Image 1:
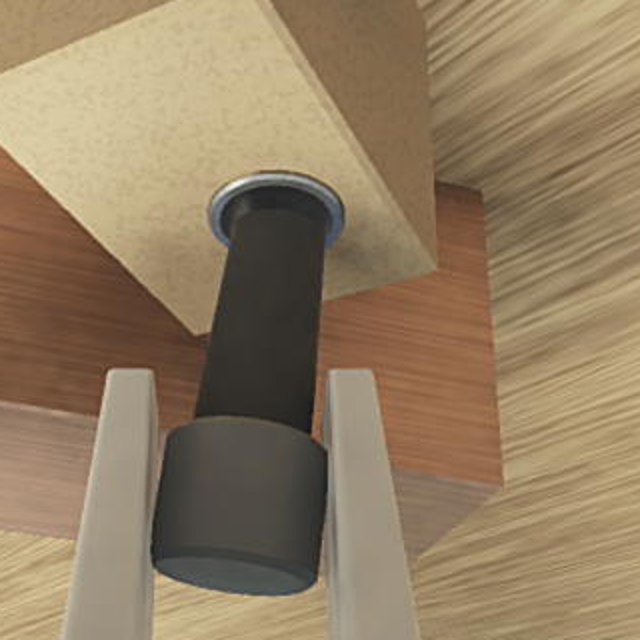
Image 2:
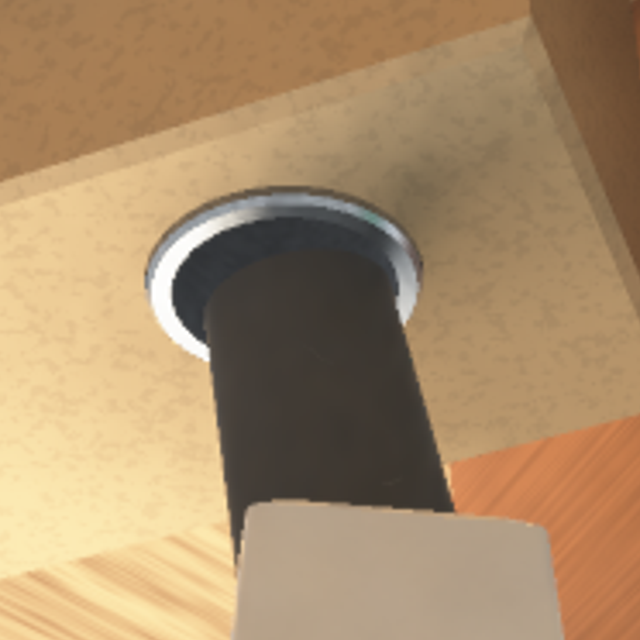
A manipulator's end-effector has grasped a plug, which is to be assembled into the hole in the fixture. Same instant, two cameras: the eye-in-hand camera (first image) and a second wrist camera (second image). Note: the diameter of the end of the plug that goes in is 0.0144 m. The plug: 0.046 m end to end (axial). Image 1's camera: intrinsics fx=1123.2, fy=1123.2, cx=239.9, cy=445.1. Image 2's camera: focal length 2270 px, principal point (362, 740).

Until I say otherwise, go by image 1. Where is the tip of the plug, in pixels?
(279, 233)
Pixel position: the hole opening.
(275, 222)
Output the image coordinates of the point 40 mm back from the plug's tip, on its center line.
(237, 530)
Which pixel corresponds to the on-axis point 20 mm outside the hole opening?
(271, 354)
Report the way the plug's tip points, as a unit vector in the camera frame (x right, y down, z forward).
[0.13, -0.94, 0.32]
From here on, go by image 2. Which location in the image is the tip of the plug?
(298, 304)
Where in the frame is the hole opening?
(285, 294)
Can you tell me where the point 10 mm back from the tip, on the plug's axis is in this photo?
(325, 440)
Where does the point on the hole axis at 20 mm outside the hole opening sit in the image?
(297, 556)
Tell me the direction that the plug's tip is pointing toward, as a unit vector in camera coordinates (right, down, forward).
[-0.18, -0.92, 0.36]
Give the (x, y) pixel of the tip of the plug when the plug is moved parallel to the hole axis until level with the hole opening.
(297, 289)
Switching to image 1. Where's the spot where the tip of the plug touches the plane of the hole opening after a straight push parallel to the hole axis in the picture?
(279, 226)
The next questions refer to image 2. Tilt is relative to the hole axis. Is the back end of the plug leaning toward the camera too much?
No
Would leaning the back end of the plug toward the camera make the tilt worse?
No
